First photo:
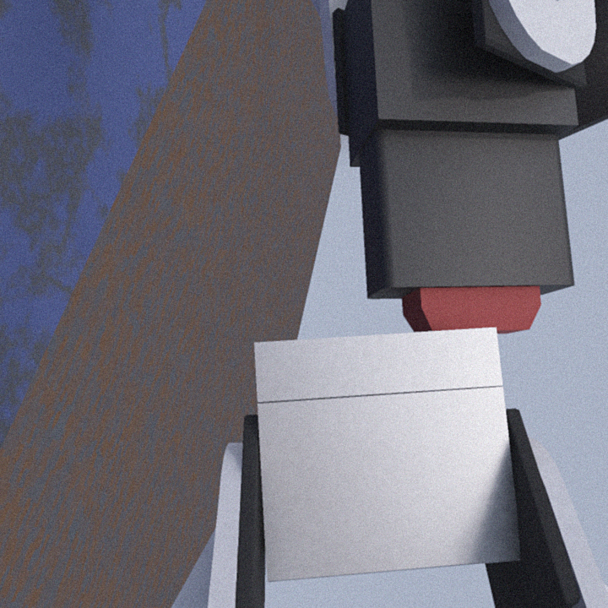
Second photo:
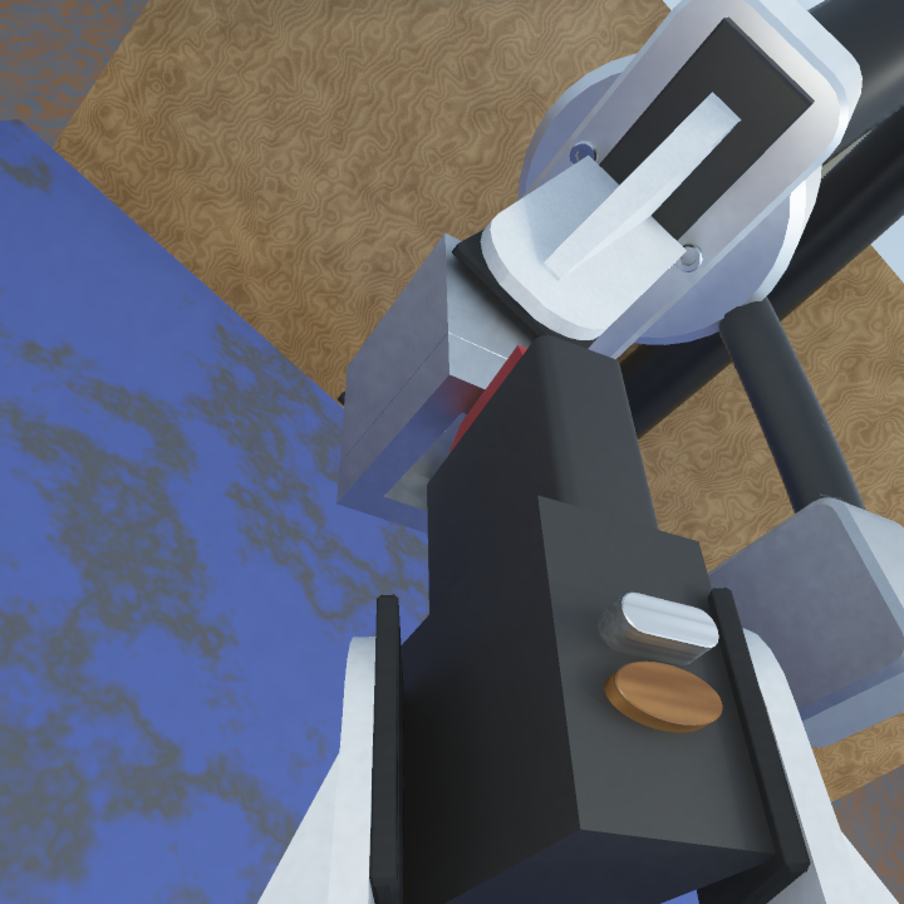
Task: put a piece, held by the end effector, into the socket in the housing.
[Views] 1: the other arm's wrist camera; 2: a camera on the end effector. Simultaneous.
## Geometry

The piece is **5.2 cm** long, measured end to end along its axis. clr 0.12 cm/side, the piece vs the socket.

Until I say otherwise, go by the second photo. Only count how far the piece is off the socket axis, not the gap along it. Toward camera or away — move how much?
13.5 mm away from the camera.
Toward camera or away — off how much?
13.5 mm toward the camera.
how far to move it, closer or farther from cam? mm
farther, 13.5 mm
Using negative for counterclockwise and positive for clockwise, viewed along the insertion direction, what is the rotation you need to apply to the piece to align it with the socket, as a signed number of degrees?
+6°
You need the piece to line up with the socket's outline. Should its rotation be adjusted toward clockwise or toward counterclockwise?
It should be adjusted toward clockwise.
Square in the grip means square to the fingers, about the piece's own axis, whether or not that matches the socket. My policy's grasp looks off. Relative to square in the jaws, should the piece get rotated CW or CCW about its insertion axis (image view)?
CCW
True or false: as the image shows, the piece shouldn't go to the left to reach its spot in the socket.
False
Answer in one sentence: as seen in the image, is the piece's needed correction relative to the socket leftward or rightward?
Its needed correction is leftward.
